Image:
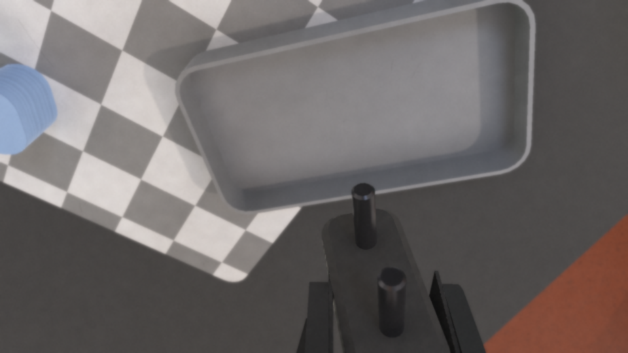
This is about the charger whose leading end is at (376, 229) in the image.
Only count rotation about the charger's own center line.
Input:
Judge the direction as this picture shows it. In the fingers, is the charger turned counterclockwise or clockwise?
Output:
Counterclockwise
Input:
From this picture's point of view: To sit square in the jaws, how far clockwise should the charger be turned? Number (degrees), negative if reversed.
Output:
10
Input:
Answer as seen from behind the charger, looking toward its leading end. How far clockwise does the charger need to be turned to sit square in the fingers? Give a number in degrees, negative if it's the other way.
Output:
-10
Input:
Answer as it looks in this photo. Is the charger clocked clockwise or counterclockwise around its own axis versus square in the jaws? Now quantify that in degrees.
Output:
Counterclockwise, 10°
